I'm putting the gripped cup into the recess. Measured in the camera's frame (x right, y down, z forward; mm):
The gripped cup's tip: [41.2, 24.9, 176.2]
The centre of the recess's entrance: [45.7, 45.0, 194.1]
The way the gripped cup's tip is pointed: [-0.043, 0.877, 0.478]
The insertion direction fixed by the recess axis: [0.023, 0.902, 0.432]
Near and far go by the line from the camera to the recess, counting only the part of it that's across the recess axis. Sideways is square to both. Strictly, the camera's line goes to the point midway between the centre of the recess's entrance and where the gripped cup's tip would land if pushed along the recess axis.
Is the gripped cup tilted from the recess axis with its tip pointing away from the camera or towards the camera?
away
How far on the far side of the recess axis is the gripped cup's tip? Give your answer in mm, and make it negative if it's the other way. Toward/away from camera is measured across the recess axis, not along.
-8
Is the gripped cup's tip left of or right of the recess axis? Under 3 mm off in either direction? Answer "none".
none
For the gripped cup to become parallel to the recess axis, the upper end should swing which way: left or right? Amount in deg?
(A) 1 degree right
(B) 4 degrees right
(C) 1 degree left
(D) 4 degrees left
D
